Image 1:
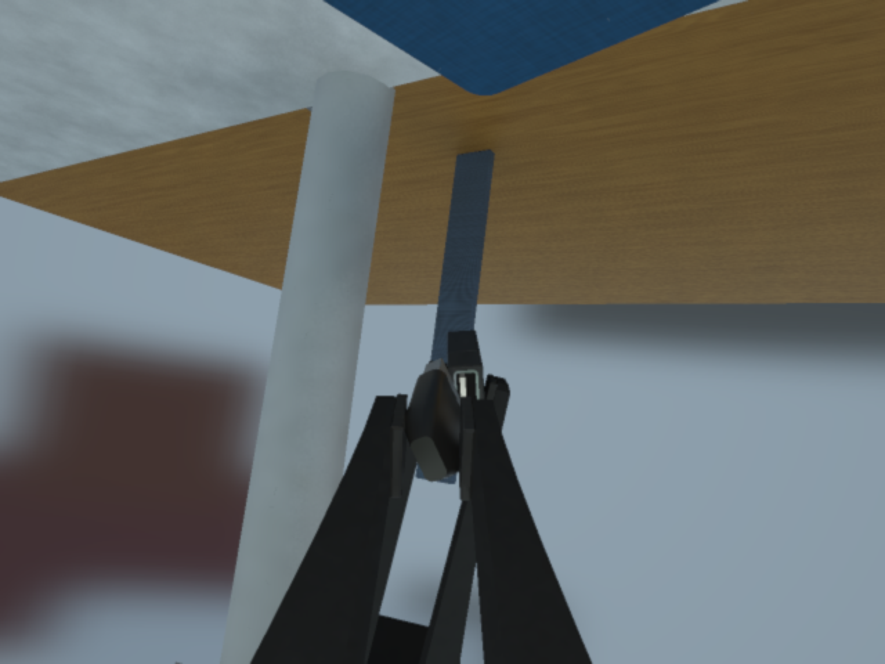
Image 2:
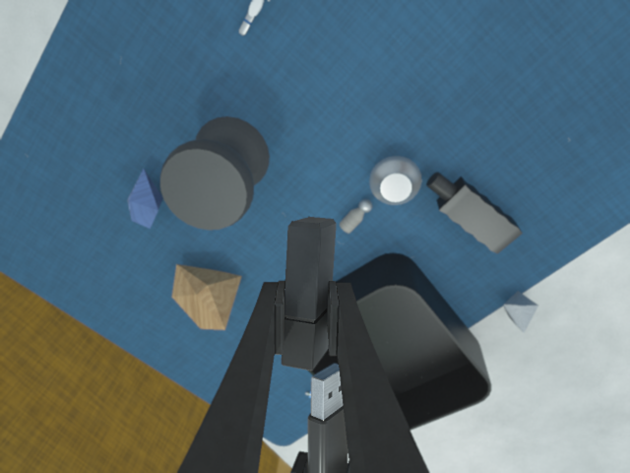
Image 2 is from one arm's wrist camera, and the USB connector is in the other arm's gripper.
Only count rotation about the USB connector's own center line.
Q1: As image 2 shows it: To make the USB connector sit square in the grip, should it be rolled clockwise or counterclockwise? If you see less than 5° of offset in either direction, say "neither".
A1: counterclockwise
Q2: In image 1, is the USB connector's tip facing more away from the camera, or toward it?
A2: away
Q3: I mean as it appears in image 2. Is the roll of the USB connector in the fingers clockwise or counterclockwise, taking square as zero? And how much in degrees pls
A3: clockwise, 26°
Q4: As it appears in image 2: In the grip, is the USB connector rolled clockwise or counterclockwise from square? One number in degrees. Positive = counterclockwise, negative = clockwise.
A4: -26
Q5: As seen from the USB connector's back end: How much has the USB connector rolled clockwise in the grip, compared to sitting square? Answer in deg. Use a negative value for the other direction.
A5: -26
